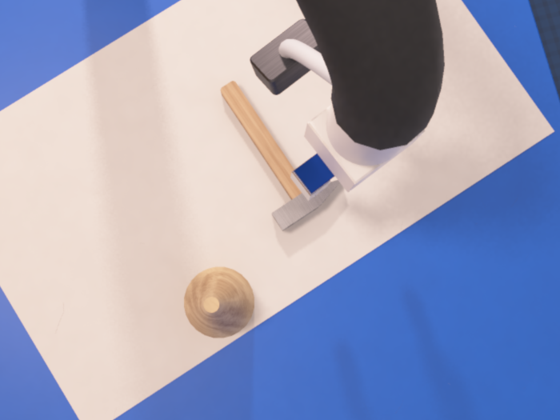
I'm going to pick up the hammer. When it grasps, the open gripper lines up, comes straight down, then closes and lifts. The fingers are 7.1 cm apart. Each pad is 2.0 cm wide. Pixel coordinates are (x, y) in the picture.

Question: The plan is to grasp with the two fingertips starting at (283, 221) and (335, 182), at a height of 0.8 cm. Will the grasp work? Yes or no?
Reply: No
